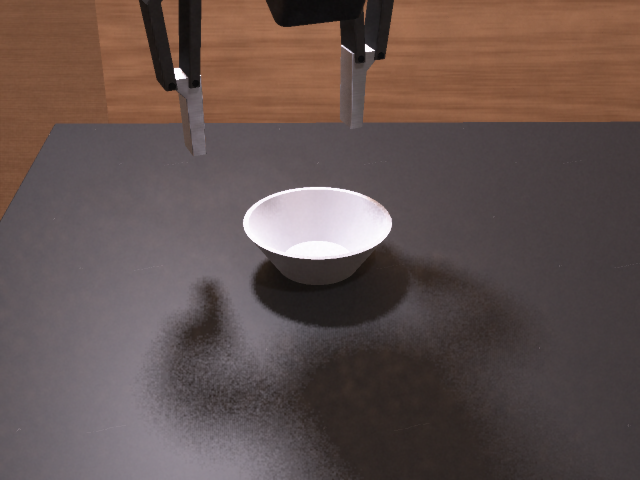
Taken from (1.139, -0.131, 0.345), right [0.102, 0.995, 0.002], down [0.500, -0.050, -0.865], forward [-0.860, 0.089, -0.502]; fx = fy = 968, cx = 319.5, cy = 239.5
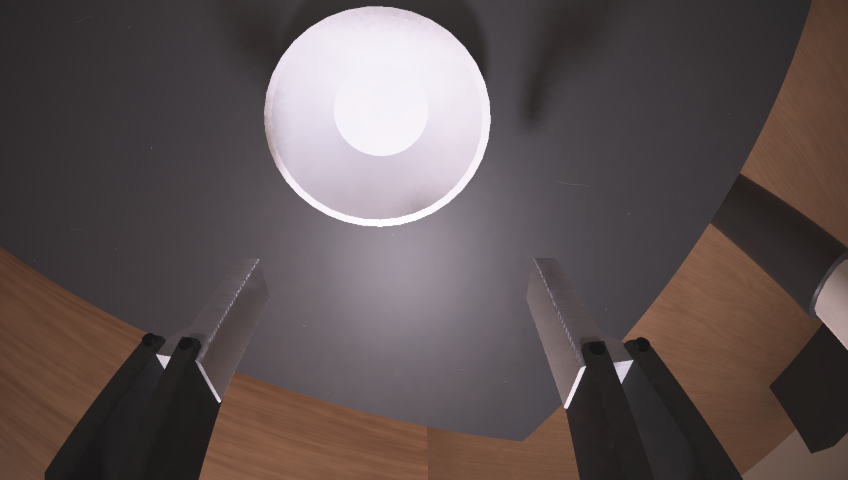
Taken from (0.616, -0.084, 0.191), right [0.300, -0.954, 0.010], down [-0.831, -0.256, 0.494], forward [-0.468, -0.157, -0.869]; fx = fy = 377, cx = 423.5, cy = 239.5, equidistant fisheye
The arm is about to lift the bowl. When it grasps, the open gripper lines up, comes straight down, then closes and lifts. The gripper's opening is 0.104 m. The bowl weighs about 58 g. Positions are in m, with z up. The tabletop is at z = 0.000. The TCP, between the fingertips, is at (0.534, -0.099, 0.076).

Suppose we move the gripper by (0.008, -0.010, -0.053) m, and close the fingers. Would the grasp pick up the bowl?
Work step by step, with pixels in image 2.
Open fingertips: (320, 210) and (527, 209)
Their height above the table: 0.022 m
Way in: a finger hits the bowl at (311, 201).
Answer: No

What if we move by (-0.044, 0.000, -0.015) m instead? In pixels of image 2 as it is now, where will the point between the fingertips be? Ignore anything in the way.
(372, 333)

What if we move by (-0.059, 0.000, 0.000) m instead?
(362, 376)

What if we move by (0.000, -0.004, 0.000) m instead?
(404, 283)
